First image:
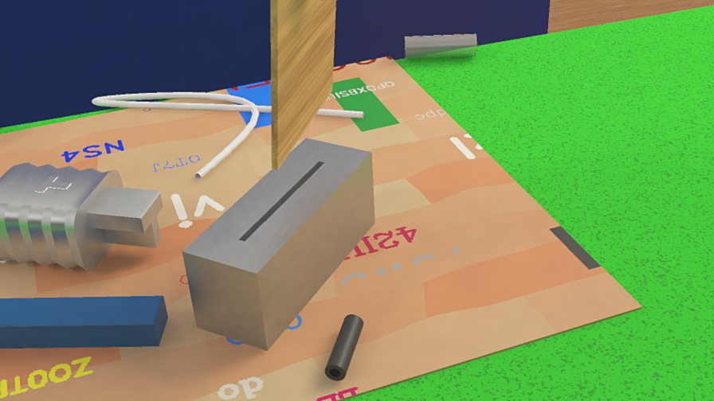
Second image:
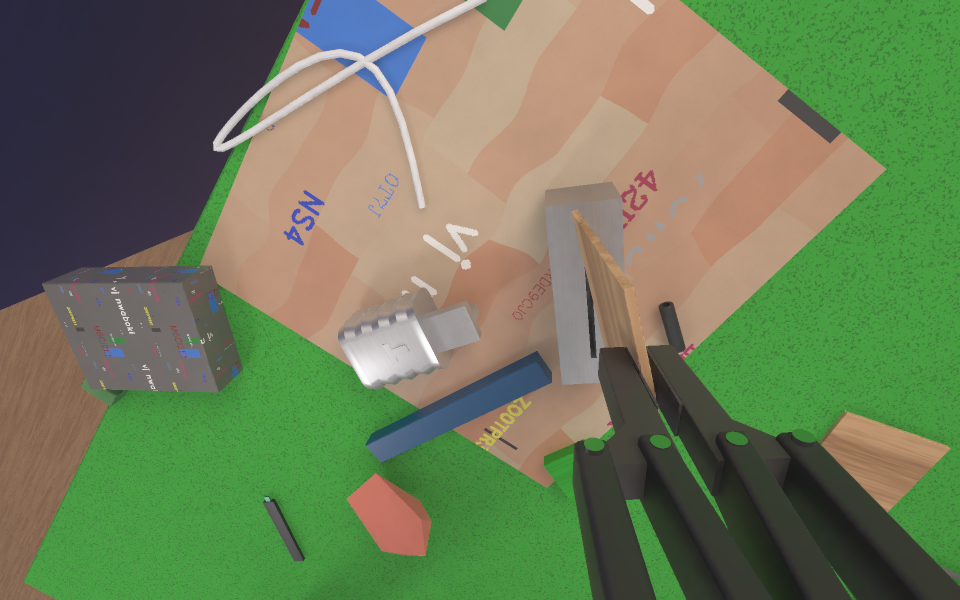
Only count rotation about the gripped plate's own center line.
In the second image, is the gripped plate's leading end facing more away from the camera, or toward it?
away
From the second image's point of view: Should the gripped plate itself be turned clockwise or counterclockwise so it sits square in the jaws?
clockwise
